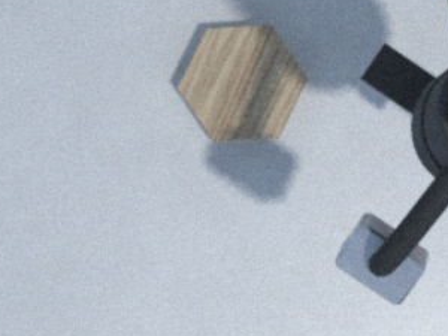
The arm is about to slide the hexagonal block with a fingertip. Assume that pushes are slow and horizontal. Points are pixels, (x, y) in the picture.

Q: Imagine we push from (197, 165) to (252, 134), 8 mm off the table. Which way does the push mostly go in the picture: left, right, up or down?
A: right

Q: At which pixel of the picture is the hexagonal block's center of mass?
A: (242, 83)

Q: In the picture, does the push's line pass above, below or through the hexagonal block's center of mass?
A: Below it

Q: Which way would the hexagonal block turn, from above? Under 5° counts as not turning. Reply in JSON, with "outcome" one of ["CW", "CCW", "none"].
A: {"outcome": "CCW"}
